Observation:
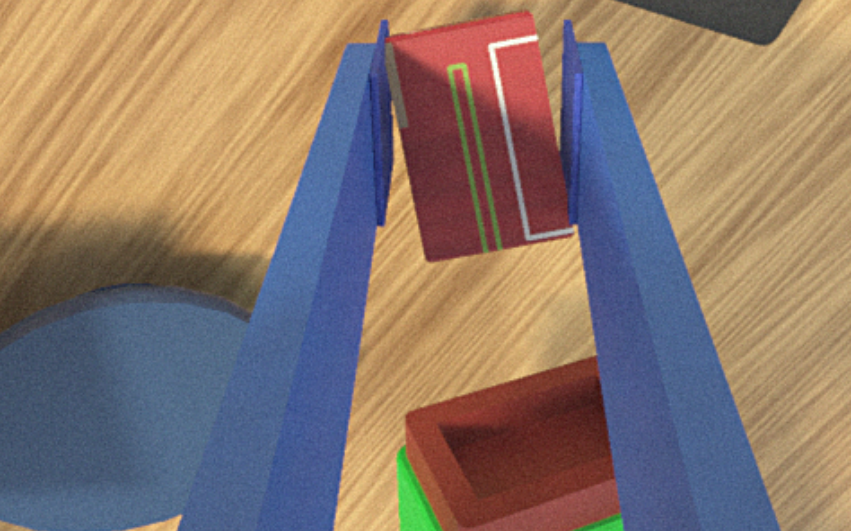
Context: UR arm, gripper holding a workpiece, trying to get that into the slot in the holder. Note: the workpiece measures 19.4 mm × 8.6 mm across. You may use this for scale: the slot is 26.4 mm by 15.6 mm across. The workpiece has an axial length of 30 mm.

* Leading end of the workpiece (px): [500, 242]
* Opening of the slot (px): [541, 432]
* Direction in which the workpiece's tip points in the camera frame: [0.19, 0.98, 0.10]
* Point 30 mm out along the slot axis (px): [545, 258]
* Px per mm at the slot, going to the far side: 5.0
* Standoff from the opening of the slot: 32.0 mm
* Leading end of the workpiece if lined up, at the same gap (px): [546, 245]
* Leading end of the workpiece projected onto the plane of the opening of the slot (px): [499, 429]

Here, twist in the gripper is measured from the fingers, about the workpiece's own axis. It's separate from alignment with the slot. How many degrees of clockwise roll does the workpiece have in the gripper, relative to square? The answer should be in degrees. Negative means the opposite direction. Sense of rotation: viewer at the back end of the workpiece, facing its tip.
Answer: 2

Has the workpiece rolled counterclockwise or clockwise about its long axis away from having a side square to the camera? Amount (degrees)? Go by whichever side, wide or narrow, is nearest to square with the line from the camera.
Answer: Clockwise, 3°

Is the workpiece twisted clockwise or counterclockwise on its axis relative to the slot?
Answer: Clockwise

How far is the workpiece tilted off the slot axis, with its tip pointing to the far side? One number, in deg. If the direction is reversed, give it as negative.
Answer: -18

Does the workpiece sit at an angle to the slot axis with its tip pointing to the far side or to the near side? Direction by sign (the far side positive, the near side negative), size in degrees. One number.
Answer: -18

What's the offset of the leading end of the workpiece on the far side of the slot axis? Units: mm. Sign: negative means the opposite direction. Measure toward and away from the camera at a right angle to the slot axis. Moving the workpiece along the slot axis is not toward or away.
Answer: 0.5

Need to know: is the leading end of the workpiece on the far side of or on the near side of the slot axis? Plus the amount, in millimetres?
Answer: Far side, 0.5 mm

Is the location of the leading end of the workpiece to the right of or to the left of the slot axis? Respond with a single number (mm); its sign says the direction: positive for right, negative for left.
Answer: -6.0
